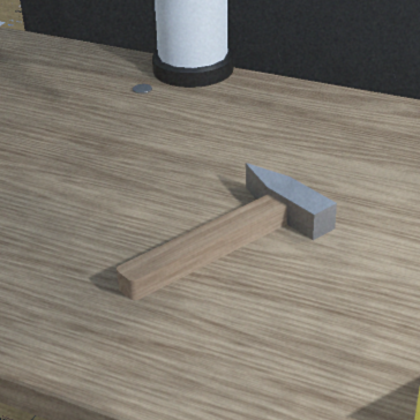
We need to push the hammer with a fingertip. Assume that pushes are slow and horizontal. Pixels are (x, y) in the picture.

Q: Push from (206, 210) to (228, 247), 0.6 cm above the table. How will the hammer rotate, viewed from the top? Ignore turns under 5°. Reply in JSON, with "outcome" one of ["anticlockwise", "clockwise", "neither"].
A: {"outcome": "anticlockwise"}
